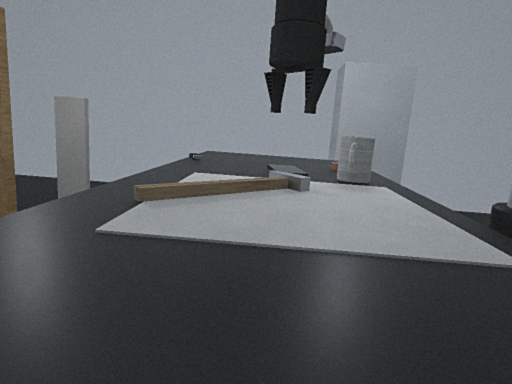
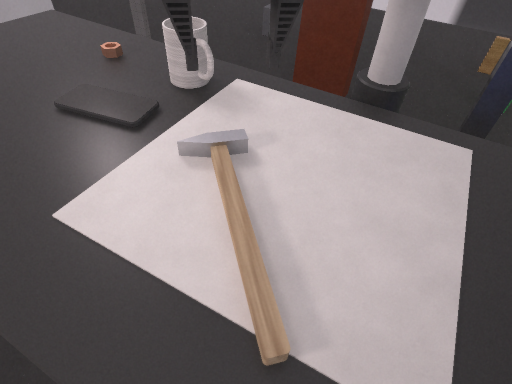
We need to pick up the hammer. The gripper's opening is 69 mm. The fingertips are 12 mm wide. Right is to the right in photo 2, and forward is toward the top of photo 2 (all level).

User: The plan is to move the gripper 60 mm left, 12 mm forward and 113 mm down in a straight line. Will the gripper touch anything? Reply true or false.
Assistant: true
